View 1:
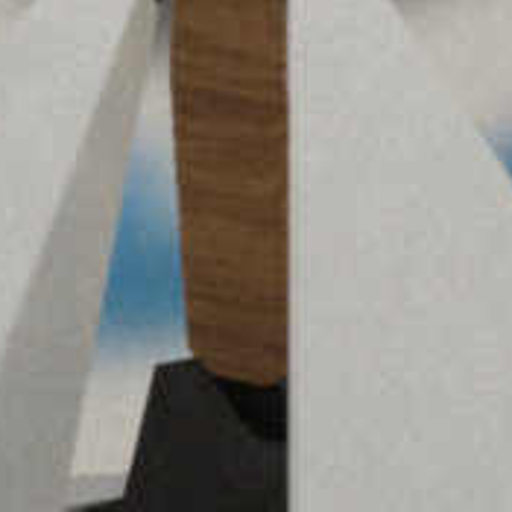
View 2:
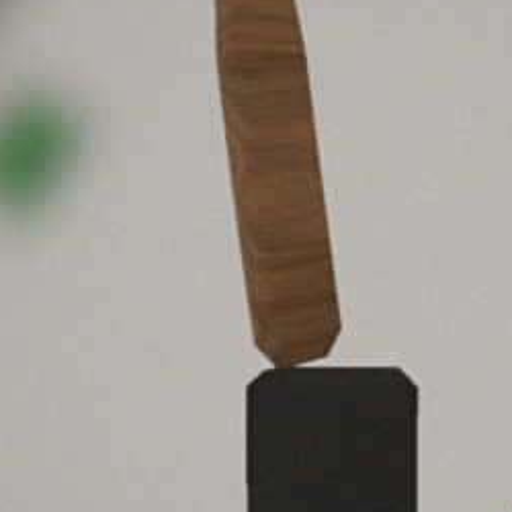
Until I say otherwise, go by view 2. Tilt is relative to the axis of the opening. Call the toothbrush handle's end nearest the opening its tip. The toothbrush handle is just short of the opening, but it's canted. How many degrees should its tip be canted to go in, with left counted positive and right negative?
+8.0°

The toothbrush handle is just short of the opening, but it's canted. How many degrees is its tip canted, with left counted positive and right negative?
-8.0°

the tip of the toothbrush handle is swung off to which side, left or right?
right

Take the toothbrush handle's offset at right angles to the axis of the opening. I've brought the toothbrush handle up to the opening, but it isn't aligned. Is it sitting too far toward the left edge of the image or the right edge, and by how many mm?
The left edge, 5 mm

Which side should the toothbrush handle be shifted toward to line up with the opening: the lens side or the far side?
the lens side

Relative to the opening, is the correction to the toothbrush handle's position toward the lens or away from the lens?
Toward the lens

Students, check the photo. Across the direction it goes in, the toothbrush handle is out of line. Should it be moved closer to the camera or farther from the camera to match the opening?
Closer

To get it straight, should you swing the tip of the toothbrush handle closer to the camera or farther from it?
closer

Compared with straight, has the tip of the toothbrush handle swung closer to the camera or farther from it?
farther

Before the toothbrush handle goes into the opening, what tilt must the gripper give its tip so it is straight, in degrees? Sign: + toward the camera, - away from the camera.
+9.3°
